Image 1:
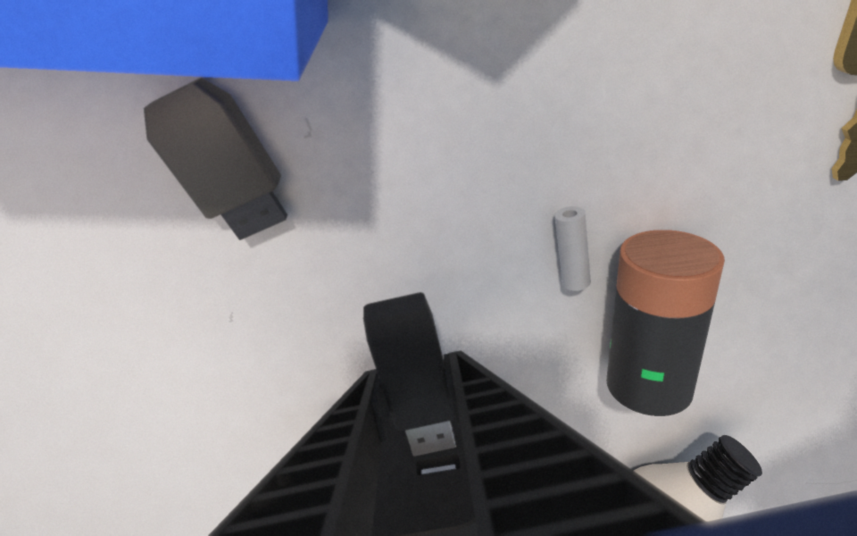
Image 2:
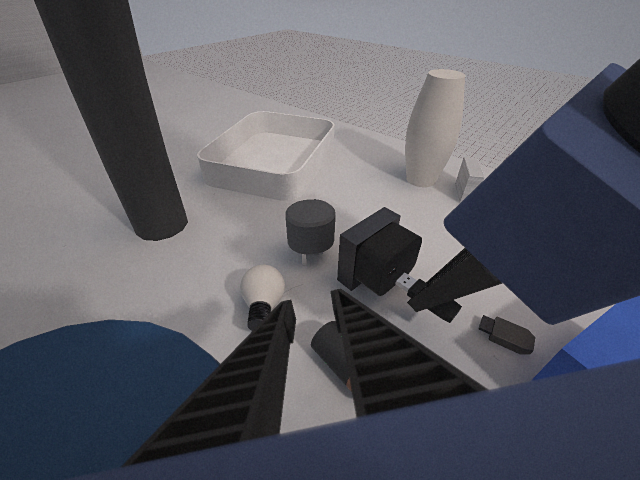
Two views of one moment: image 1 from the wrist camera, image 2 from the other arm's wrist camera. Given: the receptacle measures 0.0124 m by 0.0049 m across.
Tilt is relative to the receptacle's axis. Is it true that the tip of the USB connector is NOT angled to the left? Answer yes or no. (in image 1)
yes

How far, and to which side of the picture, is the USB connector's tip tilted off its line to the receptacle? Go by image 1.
3° to the right

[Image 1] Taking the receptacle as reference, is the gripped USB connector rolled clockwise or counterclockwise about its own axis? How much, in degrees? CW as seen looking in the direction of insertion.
Counterclockwise, 1 degree

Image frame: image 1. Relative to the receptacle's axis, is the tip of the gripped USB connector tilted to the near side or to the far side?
Near side

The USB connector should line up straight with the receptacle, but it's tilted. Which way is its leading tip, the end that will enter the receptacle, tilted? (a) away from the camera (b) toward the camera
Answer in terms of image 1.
b

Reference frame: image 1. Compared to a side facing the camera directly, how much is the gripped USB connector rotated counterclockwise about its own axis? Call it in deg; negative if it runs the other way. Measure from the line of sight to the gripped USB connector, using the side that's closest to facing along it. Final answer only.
-7

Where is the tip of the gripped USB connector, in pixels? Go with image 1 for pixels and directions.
(433, 445)

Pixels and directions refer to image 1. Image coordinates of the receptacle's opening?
(437, 464)

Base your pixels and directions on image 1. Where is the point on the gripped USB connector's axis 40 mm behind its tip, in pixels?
(401, 333)

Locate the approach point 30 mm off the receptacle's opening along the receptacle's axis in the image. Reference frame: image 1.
(422, 389)

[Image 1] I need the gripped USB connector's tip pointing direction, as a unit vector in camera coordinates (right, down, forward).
[0.20, 0.84, 0.51]

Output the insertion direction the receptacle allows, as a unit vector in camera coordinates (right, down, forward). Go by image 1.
[0.14, 0.83, 0.54]

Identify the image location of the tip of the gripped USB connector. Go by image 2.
(399, 278)

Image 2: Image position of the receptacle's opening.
(391, 272)

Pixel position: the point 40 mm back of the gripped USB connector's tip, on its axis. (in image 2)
(446, 308)

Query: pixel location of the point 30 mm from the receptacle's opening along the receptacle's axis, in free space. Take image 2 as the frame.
(423, 294)

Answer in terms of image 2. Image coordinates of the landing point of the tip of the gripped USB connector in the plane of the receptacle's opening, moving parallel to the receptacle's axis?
(391, 272)

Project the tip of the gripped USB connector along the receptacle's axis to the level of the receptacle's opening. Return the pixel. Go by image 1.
(437, 464)

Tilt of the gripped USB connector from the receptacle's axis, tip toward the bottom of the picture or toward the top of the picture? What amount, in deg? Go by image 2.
Down, 1 degree
